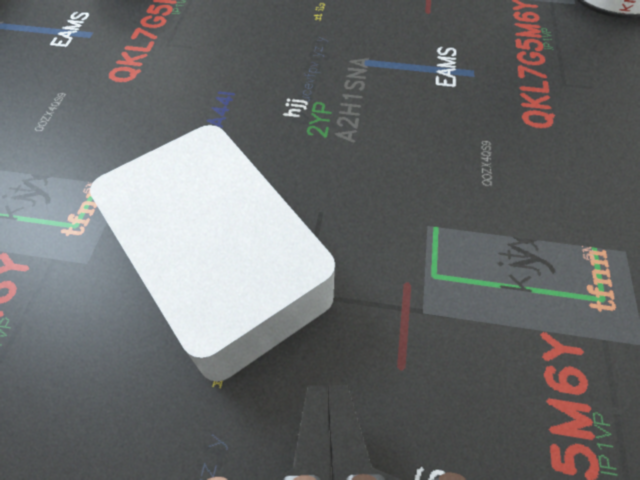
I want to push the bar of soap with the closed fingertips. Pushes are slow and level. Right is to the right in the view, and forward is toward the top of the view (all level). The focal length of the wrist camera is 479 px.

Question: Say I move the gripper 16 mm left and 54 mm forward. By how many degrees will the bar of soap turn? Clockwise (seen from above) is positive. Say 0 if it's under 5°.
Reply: -22

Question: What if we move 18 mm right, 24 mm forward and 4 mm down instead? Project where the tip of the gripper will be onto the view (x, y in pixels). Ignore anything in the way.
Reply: (383, 346)

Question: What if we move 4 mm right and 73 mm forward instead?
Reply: (338, 212)
